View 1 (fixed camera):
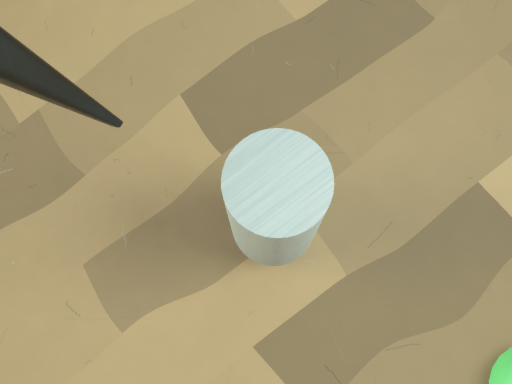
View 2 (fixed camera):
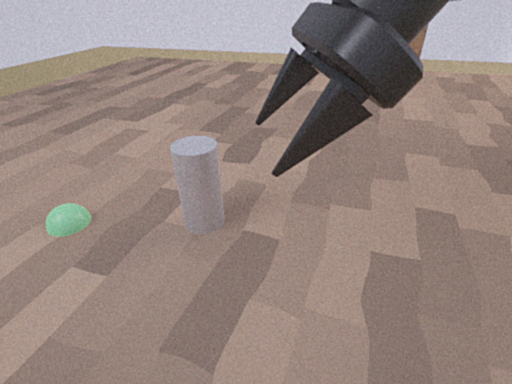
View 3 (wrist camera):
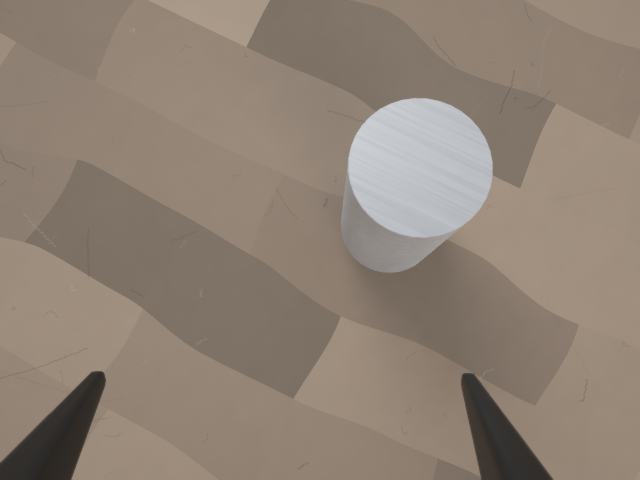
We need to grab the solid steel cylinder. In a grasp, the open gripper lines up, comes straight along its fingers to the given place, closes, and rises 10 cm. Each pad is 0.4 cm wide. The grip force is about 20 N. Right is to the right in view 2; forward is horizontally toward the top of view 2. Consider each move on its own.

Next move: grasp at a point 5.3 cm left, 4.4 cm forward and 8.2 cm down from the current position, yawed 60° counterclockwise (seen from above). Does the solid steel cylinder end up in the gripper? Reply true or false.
false

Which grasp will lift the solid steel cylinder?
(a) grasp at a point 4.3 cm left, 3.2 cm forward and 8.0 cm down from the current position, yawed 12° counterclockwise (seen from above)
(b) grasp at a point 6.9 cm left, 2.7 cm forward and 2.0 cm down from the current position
(b)

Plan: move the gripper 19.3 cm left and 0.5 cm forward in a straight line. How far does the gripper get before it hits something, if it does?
All the way

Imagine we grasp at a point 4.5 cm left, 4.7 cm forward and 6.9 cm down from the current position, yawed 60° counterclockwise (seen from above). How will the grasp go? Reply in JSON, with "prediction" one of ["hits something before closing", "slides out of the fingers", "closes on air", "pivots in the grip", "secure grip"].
{"prediction": "closes on air"}

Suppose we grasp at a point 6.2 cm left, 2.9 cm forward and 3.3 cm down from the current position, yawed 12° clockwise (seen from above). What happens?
It's held firmly, and lifts cleanly.

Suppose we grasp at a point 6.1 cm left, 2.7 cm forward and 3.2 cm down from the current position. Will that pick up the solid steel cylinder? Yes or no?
Yes

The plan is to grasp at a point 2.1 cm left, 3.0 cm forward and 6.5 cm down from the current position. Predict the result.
The fingers miss it, and close on air.

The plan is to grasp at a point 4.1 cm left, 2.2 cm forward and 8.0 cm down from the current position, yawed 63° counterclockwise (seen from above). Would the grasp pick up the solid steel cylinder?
Yes

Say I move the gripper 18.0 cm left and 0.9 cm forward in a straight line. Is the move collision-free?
Yes

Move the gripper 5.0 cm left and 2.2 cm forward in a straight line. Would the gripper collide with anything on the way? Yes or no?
No
